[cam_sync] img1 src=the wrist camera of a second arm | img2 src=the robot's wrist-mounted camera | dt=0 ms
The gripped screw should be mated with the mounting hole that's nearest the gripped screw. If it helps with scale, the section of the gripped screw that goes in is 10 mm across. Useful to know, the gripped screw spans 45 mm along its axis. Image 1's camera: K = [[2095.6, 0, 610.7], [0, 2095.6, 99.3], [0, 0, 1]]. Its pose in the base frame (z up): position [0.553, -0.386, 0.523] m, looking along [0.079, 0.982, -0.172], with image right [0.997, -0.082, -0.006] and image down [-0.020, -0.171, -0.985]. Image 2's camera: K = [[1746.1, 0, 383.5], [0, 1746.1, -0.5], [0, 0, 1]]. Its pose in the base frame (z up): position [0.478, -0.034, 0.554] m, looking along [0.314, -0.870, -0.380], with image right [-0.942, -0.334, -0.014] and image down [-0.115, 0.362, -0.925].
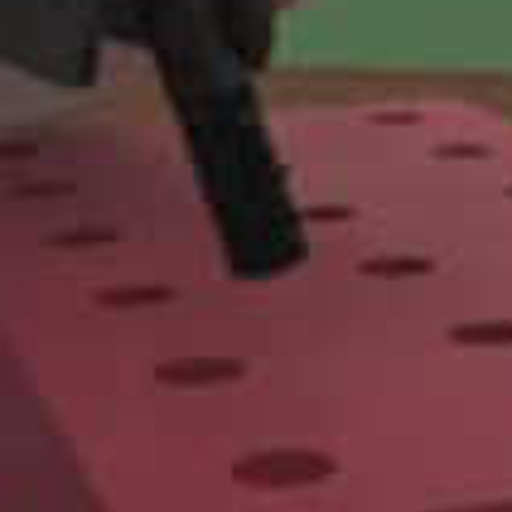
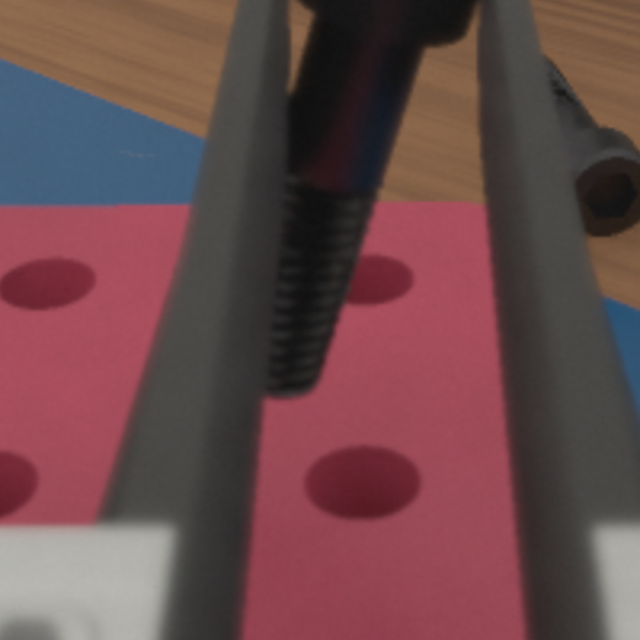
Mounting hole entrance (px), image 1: (198, 371)
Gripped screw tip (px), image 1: (270, 265)
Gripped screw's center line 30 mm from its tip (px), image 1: (184, 15)
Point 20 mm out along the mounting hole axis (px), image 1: (191, 197)
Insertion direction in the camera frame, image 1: [0.01, 0.99, 0.17]
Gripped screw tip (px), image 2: (267, 367)
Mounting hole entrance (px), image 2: (362, 481)
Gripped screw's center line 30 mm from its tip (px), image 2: (356, 74)
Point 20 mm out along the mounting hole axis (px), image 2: (358, 293)
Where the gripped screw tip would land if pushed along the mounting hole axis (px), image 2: (272, 474)
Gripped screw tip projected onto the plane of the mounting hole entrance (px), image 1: (274, 364)

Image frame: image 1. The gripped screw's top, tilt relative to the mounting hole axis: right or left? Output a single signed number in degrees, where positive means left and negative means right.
16

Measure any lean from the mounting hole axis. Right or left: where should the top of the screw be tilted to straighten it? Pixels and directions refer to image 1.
right

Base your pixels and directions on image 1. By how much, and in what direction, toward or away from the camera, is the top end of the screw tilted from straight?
4° toward the camera

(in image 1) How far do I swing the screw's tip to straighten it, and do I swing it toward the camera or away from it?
4°, toward the camera

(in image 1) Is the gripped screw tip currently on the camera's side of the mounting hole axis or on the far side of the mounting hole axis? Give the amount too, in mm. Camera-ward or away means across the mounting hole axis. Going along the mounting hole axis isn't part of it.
Far side, 0.8 mm

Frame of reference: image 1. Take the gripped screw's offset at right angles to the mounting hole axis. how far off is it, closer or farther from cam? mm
farther, 0.8 mm

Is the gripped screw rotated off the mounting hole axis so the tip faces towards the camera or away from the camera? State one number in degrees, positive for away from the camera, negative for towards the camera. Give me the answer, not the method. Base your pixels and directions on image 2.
1

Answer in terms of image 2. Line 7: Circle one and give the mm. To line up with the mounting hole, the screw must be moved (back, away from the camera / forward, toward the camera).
Forward, toward the camera, 1.7 mm

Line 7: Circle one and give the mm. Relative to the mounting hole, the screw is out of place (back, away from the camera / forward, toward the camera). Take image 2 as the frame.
Back, away from the camera, 1.7 mm
